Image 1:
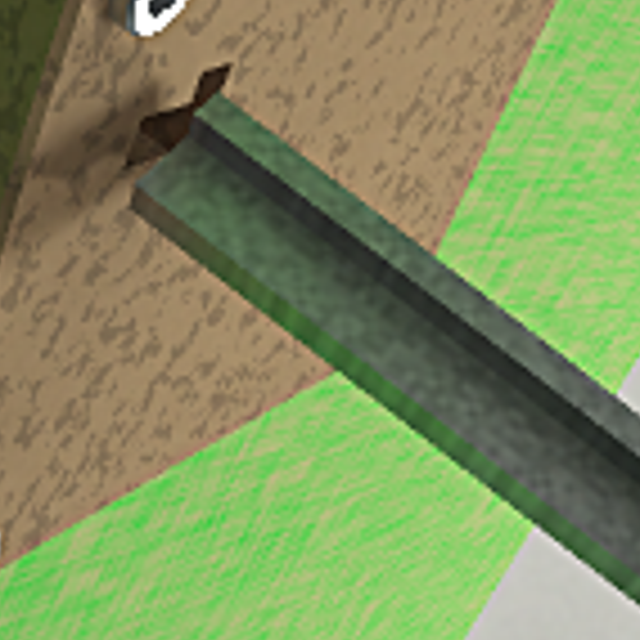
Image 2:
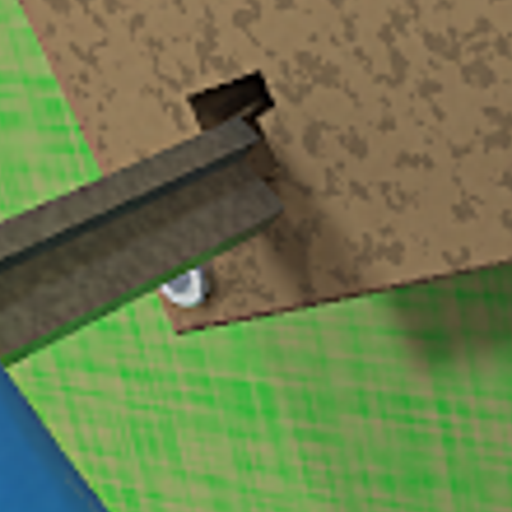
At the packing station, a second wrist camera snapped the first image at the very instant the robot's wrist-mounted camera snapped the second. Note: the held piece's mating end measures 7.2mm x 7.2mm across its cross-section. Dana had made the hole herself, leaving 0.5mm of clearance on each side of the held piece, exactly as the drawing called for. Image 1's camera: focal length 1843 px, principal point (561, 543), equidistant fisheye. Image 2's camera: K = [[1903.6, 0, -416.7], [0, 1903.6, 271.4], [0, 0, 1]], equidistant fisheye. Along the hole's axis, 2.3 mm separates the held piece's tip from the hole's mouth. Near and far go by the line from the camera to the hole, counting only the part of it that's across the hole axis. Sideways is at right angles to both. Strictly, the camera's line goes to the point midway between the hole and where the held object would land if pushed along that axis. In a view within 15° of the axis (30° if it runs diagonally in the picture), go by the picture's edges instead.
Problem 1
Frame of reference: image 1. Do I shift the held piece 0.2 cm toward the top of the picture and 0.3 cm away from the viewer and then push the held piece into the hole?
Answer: Not yet. Tilt the held piece's back end 3.7 deg toward the top of the picture and 9.9 deg toward the viewer, pivoting on its tip. Twist it 25.8 deg clockwise, as seen from its back end. Then make that move, and push it straight in.
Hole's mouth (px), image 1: (173, 130)
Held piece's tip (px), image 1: (170, 160)
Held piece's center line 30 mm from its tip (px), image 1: (567, 467)
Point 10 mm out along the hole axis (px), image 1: (297, 212)
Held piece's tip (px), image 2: (245, 183)
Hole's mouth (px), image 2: (245, 133)
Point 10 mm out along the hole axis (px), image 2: (164, 185)
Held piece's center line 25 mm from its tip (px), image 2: (44, 281)
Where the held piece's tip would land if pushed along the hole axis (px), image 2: (262, 171)
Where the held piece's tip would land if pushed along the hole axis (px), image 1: (141, 141)
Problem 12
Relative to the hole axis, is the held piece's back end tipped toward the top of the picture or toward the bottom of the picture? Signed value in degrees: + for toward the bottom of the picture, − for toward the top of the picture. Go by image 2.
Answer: -4.8
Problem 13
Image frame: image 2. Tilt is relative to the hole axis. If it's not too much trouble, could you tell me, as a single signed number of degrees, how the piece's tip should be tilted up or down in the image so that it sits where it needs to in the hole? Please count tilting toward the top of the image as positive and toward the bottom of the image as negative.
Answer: +4.8°
